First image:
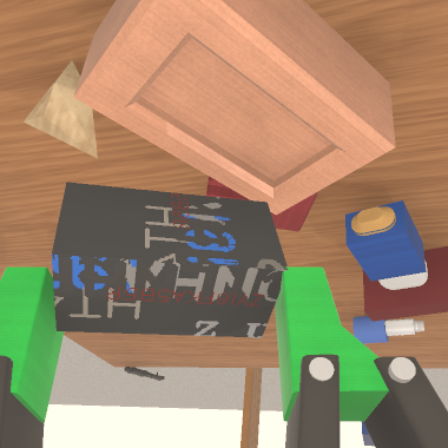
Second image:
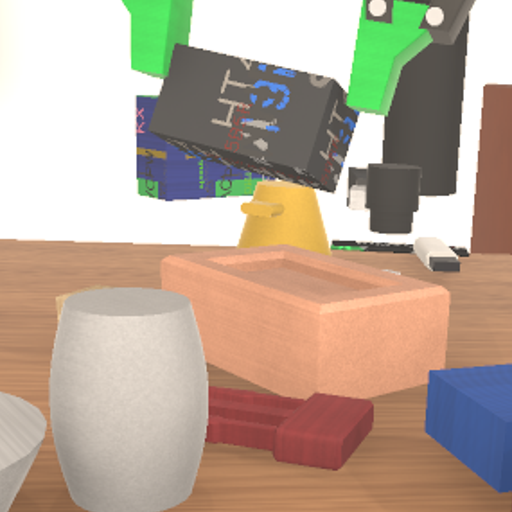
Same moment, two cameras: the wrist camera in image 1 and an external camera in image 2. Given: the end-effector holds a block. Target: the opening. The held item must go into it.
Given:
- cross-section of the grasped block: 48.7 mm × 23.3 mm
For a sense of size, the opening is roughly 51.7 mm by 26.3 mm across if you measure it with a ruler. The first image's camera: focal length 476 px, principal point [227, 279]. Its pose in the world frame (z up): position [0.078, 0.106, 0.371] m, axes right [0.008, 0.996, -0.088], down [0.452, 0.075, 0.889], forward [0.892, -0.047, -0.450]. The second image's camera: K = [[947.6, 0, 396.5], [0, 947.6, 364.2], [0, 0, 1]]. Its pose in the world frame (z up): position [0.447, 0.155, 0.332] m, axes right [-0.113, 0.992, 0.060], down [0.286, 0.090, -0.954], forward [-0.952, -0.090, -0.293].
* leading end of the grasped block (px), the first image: [166, 230]
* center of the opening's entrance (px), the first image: [239, 131]
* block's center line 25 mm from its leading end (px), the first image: [169, 300]
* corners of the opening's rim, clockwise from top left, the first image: [190, 43], [337, 153], [273, 193], [134, 107]
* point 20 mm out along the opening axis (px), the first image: [233, 189]
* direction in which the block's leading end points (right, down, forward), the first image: [-0.12, -0.70, 0.70]
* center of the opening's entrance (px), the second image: [301, 270]
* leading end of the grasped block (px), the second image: [242, 162]
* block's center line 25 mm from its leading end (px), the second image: [269, 77]
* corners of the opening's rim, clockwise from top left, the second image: [213, 259], [283, 252], [394, 283], [323, 293]
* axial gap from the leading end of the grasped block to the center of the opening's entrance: 30.5 mm
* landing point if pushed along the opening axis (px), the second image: [241, 269]
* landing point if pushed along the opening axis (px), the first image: [181, 140]
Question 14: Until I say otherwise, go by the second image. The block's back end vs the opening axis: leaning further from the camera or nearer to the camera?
further
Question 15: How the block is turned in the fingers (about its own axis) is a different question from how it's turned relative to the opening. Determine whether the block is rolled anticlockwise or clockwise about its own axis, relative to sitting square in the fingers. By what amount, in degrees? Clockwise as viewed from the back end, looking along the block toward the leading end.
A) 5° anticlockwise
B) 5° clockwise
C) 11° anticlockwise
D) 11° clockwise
D
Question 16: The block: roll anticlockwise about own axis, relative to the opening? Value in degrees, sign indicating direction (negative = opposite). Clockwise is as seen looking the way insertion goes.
27
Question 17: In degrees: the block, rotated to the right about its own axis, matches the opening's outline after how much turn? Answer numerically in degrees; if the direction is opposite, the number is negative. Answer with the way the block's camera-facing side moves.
-27
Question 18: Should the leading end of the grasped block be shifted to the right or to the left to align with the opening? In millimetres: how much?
right, 17.3 mm
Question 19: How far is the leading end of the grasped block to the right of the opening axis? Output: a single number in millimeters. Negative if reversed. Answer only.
-17.3
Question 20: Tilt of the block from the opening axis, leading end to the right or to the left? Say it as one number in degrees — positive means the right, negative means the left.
-16
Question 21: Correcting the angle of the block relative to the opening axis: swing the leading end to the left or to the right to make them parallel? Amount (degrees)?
right, 16°
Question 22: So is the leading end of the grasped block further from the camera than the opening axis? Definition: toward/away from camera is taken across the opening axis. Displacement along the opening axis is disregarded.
no
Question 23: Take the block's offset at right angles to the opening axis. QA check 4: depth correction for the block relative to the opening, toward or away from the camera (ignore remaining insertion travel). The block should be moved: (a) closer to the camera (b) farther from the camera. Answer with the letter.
b
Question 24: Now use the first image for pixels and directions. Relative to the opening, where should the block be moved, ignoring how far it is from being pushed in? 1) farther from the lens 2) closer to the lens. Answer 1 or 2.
2
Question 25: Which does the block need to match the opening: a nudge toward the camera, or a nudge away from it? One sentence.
It needs a nudge toward the camera.
